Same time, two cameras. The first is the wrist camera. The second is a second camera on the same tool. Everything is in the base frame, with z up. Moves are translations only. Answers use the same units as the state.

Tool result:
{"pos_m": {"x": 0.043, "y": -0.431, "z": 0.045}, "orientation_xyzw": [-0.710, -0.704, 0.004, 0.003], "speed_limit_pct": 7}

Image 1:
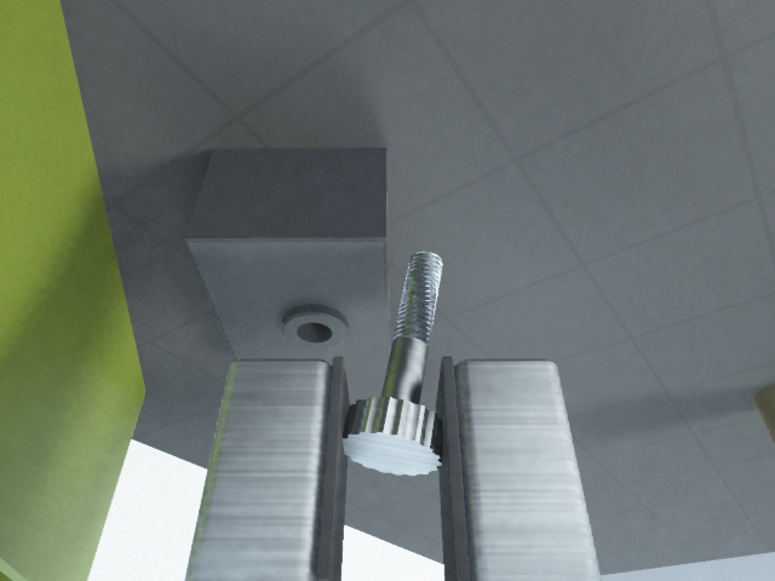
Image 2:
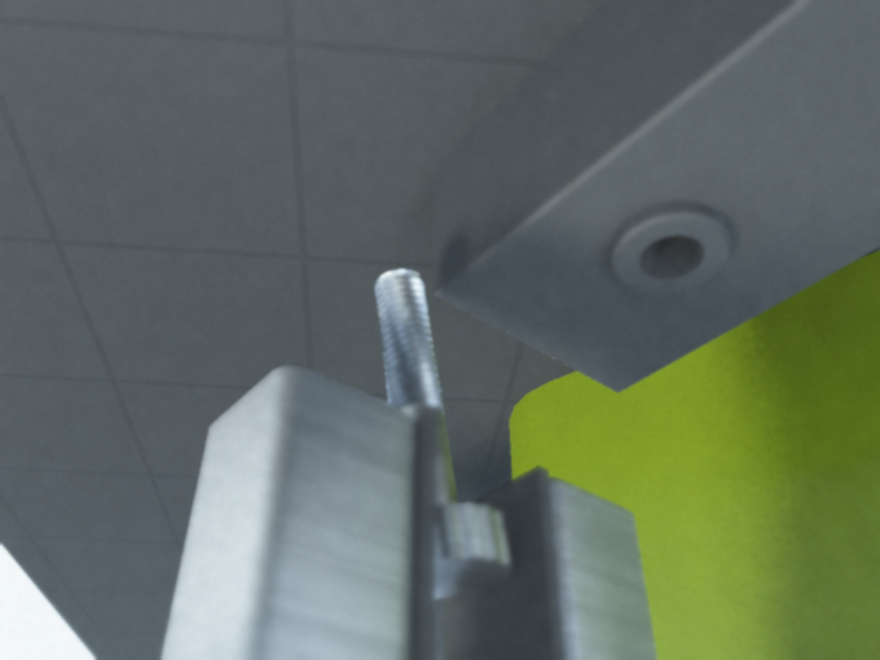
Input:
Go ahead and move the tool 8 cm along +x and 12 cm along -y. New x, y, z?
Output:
{"x": 0.123, "y": -0.551, "z": 0.045}

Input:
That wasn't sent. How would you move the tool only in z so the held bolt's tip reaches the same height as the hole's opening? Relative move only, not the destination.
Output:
{"x": 0.000, "y": 0.000, "z": -0.001}
